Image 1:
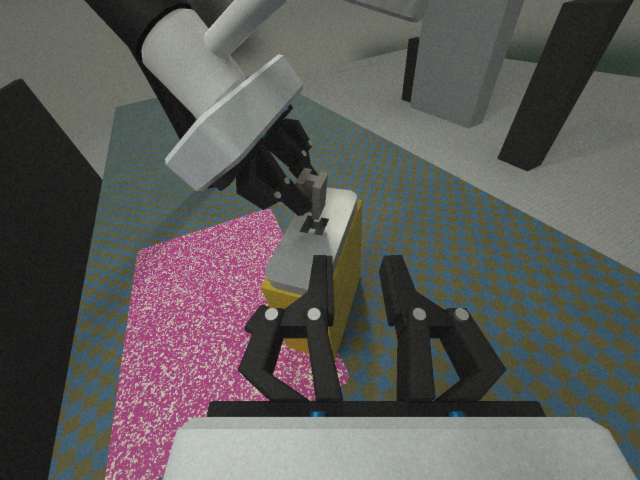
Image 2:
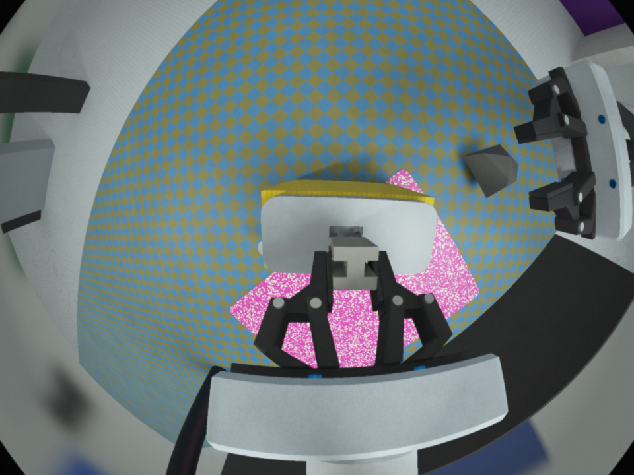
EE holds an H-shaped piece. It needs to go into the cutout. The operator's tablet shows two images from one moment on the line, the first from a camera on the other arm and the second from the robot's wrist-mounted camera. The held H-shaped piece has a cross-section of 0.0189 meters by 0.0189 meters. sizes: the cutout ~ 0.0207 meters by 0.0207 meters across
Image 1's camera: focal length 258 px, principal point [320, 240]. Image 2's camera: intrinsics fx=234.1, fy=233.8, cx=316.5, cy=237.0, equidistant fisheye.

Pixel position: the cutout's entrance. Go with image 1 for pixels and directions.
[314, 225]
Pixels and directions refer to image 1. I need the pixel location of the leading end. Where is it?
[311, 209]
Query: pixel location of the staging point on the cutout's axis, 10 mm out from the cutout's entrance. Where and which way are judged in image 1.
[313, 216]
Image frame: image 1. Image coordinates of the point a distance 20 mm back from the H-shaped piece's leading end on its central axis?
[311, 190]
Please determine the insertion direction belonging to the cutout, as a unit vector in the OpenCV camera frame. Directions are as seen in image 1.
[0.12, 0.65, 0.75]
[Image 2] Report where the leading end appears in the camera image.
[347, 253]
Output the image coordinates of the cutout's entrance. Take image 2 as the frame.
[345, 242]
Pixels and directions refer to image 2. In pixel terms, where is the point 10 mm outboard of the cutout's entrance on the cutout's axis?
[347, 247]
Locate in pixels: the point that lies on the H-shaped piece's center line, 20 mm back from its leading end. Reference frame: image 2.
[352, 262]
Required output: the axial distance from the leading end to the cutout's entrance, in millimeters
17.6 mm
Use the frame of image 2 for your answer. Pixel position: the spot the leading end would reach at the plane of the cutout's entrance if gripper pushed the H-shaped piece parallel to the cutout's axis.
[344, 243]
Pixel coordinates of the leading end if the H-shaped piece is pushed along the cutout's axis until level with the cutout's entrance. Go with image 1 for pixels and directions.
[313, 224]
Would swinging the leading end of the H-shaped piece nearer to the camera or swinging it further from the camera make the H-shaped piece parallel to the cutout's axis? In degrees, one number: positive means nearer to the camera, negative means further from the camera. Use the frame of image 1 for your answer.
4
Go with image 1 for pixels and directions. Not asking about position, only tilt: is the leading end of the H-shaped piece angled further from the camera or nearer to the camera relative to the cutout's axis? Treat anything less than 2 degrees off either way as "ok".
Further
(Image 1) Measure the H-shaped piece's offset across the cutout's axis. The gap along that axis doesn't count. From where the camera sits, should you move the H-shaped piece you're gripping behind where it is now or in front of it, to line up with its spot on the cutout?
In front
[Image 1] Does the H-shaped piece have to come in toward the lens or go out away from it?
in
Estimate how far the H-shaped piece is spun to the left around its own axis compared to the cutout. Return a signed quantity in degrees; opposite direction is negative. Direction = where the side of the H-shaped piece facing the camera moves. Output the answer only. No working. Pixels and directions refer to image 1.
-1
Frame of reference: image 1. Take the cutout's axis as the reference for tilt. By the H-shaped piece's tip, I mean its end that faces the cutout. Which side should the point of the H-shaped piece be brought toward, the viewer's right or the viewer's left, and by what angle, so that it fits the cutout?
The viewer's right, 9°
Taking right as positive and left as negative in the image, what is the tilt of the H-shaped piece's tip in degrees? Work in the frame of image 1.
-9°
